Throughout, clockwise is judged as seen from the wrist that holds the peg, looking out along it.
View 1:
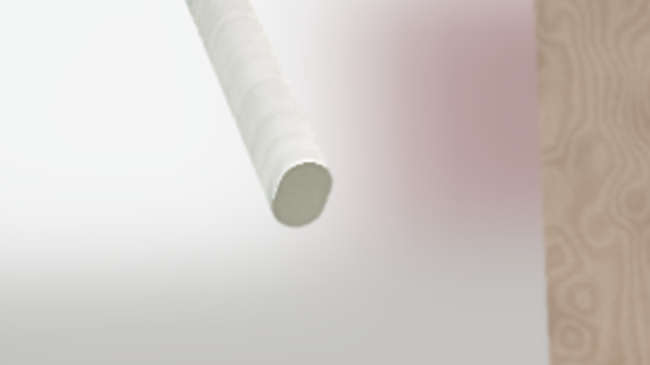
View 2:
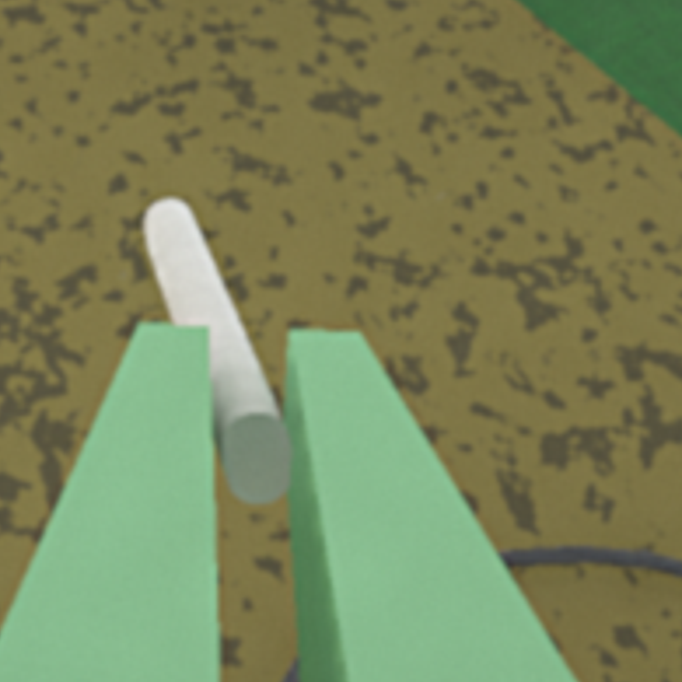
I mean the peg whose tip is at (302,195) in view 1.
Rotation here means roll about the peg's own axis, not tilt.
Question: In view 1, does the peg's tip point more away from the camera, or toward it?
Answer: toward
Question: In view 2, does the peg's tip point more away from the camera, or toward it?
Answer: away
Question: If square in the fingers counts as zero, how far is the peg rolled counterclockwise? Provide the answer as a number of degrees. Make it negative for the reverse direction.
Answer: 13
